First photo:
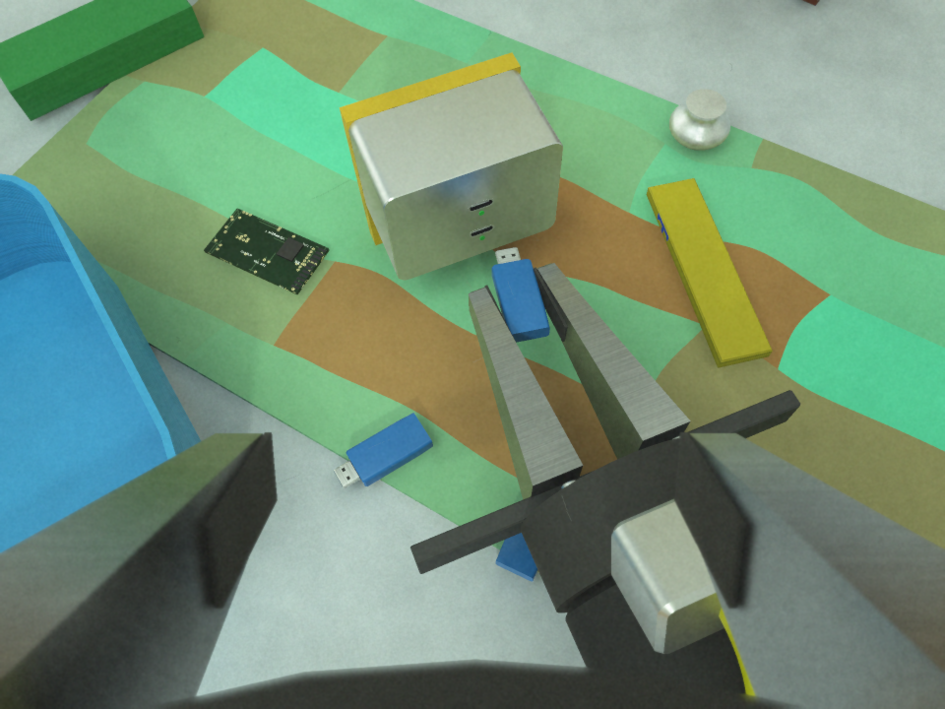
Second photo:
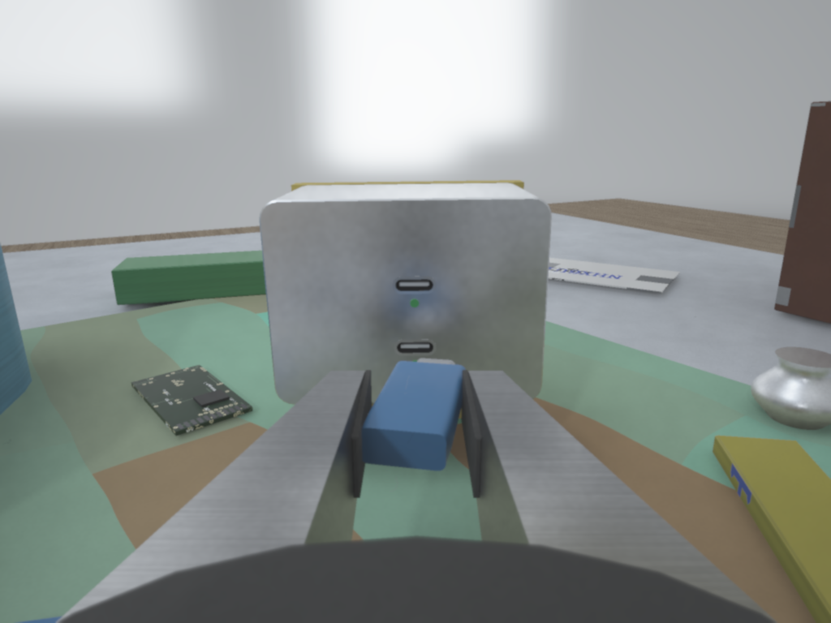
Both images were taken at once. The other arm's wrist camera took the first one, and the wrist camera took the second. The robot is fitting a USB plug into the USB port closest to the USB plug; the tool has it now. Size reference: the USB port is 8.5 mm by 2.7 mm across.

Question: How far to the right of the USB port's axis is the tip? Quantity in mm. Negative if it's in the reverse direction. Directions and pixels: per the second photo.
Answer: 5
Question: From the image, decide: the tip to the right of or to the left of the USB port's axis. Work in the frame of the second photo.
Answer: Right
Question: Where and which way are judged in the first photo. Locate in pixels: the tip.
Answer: [506, 250]
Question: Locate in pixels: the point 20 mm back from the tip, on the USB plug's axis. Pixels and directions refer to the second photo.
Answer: [419, 405]
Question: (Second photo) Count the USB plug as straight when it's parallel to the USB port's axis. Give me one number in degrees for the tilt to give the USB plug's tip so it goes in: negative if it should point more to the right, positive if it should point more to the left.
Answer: +10°
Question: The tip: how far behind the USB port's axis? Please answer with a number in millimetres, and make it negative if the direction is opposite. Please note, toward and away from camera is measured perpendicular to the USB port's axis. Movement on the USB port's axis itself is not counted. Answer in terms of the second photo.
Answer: -1
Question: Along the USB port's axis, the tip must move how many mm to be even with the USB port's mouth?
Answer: 12 mm
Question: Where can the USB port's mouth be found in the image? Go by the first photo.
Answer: [481, 230]
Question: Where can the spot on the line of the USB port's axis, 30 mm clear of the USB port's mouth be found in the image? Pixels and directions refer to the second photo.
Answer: [414, 406]
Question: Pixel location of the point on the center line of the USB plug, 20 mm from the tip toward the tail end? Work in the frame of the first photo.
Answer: [519, 297]
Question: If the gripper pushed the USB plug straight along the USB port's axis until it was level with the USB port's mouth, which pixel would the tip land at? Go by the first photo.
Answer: [493, 225]
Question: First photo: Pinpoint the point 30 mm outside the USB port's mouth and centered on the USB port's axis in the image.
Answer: [515, 296]
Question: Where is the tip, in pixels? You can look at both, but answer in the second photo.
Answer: [436, 364]
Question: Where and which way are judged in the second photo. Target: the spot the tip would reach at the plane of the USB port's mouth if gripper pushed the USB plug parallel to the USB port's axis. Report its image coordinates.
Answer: [434, 344]
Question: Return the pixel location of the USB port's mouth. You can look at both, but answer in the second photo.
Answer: [415, 347]
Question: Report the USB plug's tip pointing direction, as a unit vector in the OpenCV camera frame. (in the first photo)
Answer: [-0.21, -0.87, 0.45]
